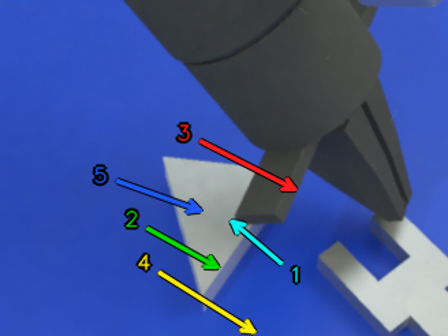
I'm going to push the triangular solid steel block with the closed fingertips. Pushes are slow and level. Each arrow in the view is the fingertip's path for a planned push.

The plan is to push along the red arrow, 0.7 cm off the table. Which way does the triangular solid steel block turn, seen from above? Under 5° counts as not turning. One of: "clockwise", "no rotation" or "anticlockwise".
clockwise
